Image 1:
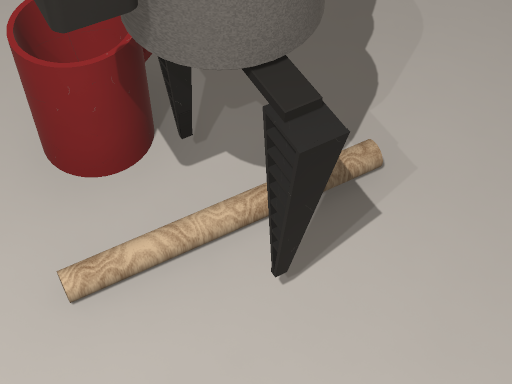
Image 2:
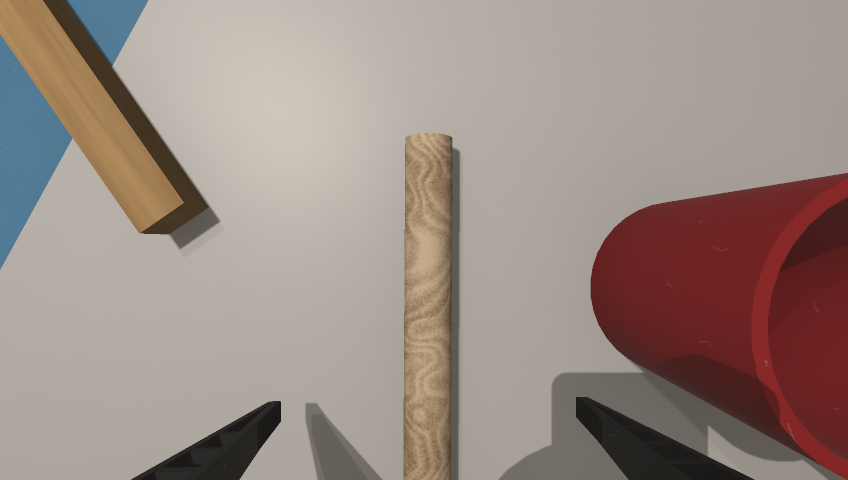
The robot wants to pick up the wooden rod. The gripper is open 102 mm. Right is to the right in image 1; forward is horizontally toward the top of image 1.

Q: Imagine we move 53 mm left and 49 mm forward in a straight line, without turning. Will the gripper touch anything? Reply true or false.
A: true
